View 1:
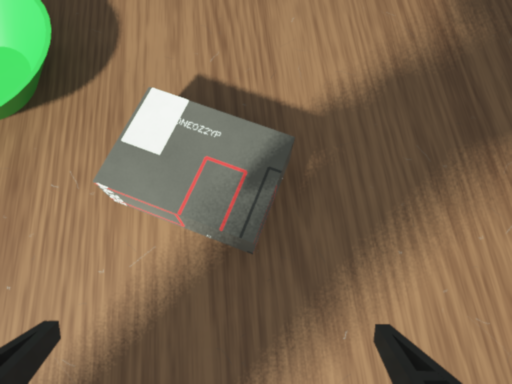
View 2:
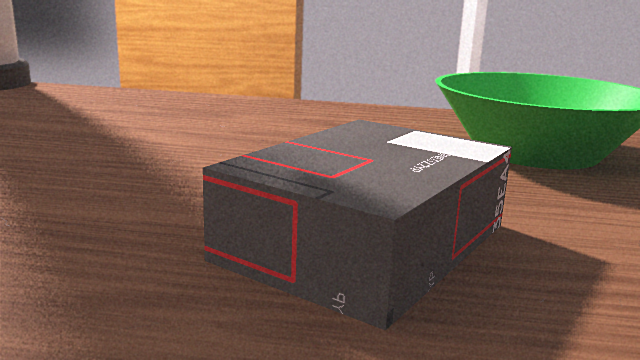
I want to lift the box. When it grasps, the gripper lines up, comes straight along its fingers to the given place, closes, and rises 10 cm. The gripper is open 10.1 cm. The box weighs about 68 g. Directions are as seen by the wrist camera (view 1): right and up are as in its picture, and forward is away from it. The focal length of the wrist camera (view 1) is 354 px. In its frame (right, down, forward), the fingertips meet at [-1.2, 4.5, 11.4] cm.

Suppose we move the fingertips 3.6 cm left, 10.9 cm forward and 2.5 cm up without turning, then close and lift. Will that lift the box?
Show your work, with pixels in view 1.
Open fingertips: [99, 222] and [259, 224]
Their height above the table: 1.8 cm
Way in: a finger hits the box at [260, 226].
Answer: No

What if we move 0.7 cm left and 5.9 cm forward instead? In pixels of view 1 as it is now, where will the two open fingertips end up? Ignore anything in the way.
[112, 282] and [319, 285]

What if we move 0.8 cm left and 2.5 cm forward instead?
[73, 305] and [332, 307]

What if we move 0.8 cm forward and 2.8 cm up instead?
[72, 239] and [366, 242]
